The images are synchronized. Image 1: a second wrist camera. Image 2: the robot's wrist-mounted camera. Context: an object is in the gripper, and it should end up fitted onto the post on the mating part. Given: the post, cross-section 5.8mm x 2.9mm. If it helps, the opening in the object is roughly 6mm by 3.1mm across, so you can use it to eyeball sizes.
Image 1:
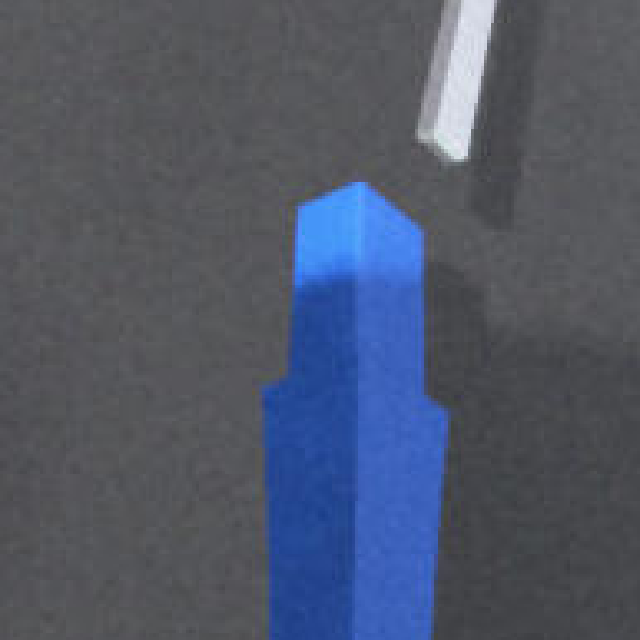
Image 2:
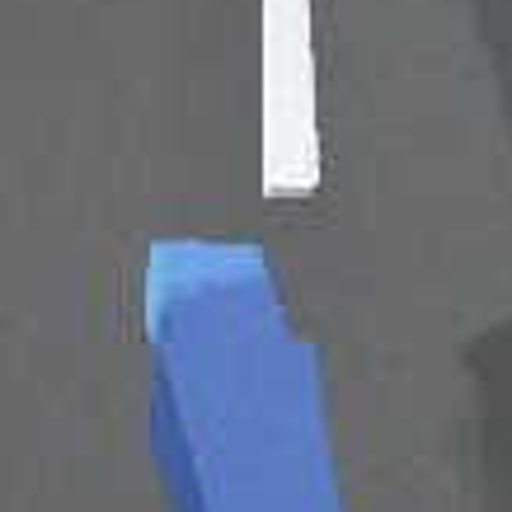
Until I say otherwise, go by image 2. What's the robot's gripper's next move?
Tilt the object's tail end 9 degrees to the left and 6 degrees away from the viewer, pivoting on its leading end. Twist it 3 degrees anticlockwise, as seen from its tail end. Move the object 9.2 mm to the right and 0.8 mm away from the viewer. Then push it straight on.
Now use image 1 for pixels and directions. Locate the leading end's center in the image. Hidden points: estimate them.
[361, 218]
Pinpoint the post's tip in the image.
[439, 152]
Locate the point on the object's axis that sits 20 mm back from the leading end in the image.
[356, 408]
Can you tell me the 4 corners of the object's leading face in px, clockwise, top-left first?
[296, 206], [361, 178], [424, 229], [361, 255]
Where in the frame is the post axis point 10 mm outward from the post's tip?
[424, 225]
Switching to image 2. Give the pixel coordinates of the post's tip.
[291, 191]
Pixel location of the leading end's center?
[202, 275]
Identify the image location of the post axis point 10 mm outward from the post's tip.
[293, 247]
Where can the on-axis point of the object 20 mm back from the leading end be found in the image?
[231, 394]
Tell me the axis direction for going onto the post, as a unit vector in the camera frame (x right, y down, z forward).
[-0.15, -0.59, 0.80]
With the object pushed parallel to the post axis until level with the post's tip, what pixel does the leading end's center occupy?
[206, 185]
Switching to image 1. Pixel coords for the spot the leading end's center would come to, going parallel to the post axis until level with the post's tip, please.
[390, 101]
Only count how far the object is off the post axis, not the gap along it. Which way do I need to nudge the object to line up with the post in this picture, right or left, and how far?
Right, 6.5 mm
